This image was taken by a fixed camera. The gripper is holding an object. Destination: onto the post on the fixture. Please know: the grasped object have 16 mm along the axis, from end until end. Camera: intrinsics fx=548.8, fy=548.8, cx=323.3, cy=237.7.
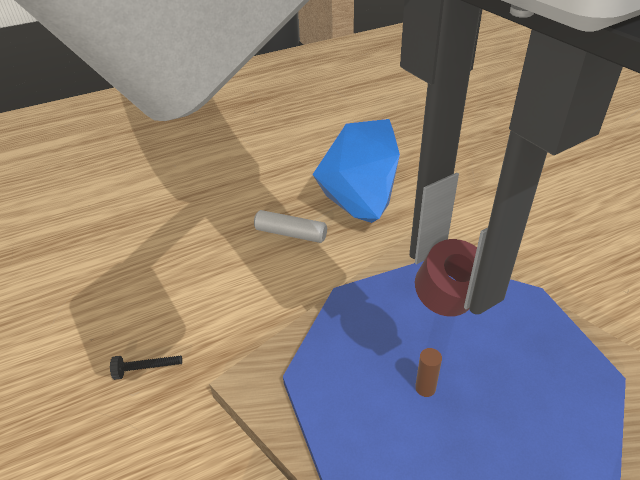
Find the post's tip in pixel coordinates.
(431, 356)

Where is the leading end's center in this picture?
(445, 287)

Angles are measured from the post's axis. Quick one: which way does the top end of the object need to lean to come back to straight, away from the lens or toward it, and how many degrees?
Away from the lens, 13°

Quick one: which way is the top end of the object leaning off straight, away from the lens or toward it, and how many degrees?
Toward the lens, 13°

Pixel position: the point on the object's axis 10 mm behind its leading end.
(453, 275)

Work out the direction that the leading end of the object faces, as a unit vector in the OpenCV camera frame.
[-0.13, 0.51, 0.85]

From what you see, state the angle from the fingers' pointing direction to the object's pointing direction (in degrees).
19

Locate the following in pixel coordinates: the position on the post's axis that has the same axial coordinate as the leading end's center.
(443, 288)

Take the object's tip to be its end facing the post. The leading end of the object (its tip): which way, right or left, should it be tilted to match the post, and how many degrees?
Right, 13°

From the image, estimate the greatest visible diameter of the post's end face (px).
22

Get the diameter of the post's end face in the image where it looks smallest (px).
18

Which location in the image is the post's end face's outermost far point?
(432, 348)

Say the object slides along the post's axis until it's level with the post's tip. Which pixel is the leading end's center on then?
(432, 355)

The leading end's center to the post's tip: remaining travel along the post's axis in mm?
44 mm
